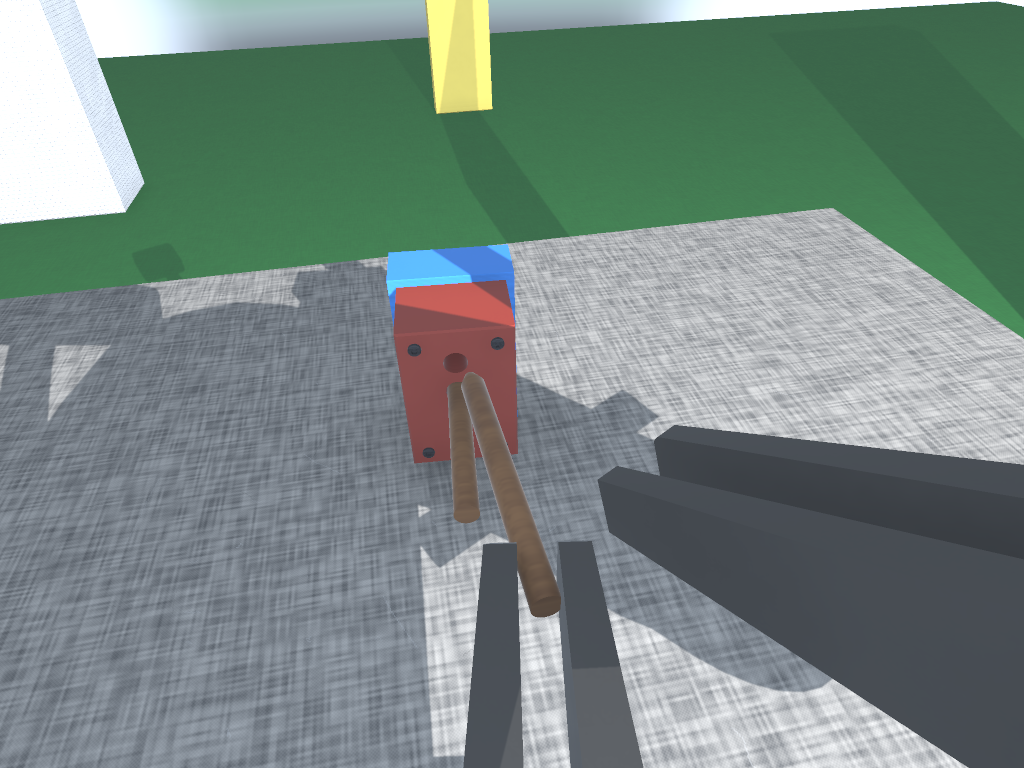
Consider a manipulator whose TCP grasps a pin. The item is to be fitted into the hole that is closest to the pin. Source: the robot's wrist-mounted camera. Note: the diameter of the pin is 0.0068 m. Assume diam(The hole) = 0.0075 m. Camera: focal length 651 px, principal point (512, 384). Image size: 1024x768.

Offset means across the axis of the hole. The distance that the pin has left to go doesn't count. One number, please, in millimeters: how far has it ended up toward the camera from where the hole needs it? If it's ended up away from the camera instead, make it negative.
+4.1 mm
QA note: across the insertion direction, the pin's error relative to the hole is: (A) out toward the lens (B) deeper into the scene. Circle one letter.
A
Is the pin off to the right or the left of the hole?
It's off to the right.
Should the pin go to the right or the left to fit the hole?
It should go to the left.
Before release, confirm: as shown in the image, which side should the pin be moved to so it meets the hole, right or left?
Left
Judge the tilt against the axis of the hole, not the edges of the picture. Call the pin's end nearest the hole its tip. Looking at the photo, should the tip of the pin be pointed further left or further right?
It should be pointed further right.
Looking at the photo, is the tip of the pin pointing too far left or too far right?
It's pointing too far left.
